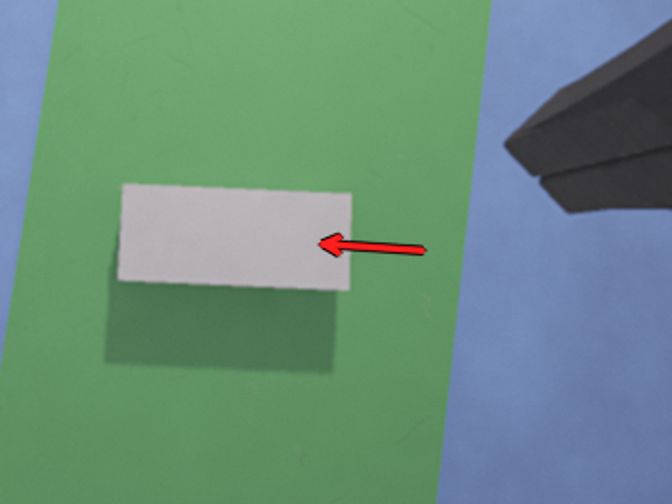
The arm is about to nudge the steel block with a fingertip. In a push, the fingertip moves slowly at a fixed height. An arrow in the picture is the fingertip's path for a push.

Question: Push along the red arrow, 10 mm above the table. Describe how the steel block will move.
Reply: It slides along with almost no turn.
